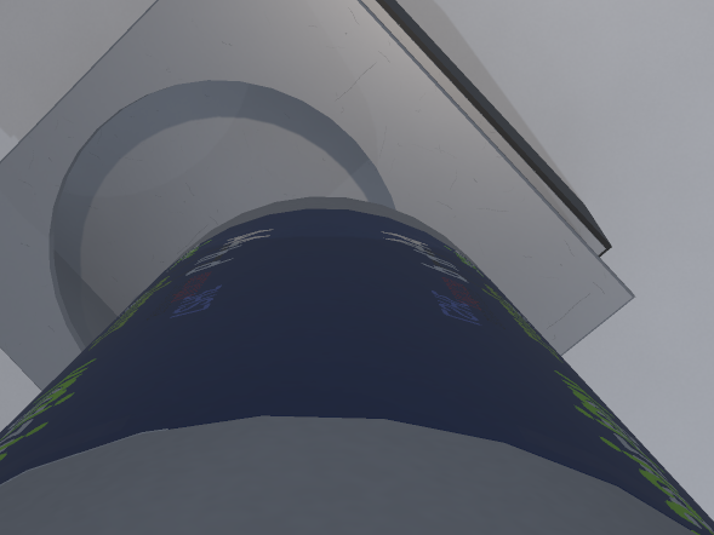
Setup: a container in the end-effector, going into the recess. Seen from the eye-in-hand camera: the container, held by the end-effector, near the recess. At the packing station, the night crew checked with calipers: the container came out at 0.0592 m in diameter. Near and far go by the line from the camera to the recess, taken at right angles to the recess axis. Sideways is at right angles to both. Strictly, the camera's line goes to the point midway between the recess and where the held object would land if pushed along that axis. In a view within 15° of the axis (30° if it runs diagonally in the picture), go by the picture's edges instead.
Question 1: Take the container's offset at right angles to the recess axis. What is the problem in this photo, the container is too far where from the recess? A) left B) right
B
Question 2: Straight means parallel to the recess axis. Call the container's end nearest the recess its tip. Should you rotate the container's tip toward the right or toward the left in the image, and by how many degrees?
Toward the right, 3.6°
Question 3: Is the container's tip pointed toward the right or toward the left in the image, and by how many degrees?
Toward the left, 3.6°
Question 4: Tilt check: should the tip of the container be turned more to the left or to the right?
right
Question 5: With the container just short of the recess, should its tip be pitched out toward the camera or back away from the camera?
Out toward the camera
